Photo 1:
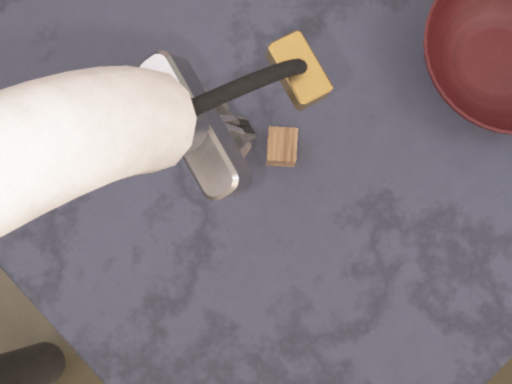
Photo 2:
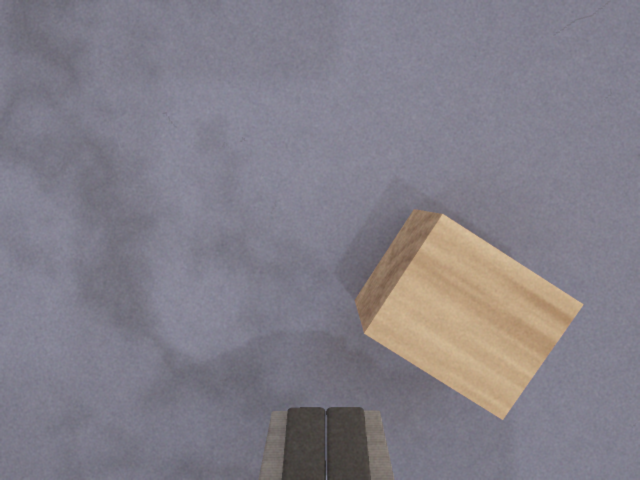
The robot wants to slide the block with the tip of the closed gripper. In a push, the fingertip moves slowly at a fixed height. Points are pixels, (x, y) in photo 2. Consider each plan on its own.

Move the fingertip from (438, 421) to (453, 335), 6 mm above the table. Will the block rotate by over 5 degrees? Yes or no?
Yes

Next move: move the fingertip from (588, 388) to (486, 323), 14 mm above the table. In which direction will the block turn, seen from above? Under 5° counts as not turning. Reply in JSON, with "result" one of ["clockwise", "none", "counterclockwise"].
{"result": "none"}

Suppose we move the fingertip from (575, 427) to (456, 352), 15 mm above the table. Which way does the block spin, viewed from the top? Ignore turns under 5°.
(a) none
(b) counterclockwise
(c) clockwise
c

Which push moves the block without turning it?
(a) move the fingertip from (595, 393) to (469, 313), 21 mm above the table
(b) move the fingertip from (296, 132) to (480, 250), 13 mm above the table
(a)

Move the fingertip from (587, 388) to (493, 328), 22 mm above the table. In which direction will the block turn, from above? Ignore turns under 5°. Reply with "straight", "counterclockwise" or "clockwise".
straight

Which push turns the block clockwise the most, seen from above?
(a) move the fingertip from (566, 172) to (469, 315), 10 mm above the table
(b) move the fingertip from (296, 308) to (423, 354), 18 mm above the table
(a)
